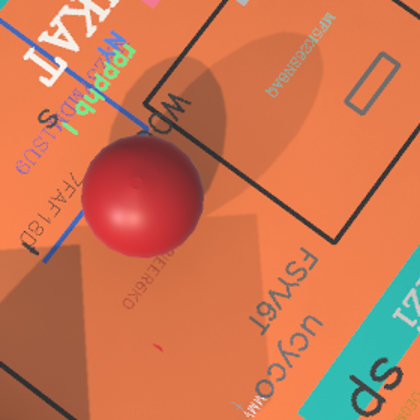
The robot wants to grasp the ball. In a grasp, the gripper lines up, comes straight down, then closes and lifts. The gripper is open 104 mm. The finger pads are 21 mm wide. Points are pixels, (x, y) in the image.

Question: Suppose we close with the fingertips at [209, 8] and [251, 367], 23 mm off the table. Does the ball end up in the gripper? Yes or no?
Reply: No
